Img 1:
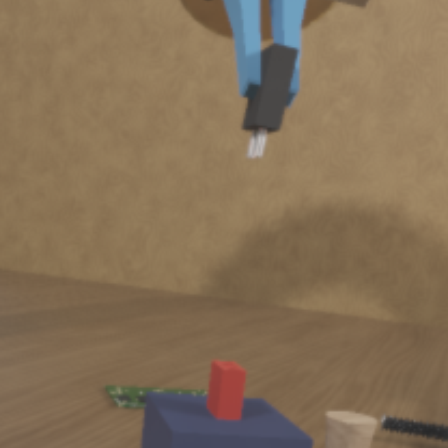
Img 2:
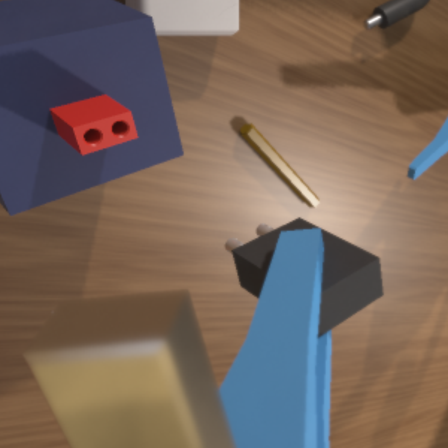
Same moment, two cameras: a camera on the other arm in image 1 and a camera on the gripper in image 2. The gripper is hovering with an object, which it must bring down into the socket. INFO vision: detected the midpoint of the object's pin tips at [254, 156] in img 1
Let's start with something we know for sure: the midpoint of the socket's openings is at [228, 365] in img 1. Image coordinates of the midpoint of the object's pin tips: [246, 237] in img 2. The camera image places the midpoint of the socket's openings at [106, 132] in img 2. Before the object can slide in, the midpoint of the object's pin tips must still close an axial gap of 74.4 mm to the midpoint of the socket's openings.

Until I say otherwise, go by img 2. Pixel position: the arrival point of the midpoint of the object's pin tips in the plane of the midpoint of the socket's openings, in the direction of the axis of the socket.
[109, 133]
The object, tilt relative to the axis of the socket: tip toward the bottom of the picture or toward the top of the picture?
Down
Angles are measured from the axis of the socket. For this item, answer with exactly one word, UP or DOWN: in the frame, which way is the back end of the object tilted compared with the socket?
UP
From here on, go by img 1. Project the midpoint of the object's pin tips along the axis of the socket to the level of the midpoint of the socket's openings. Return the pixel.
[228, 365]
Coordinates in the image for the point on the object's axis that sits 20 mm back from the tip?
[267, 97]
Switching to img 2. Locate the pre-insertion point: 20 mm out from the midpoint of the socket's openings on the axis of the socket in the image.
[136, 155]
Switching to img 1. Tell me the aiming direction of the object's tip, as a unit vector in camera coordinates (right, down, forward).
[-0.19, 0.96, 0.22]
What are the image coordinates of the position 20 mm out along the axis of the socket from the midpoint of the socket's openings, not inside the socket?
[235, 311]
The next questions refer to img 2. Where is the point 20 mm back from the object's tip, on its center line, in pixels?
[300, 268]
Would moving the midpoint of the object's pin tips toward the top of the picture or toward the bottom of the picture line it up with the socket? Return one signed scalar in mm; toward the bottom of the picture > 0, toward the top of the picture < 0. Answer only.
0
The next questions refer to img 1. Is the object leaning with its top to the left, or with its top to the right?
Top to the right
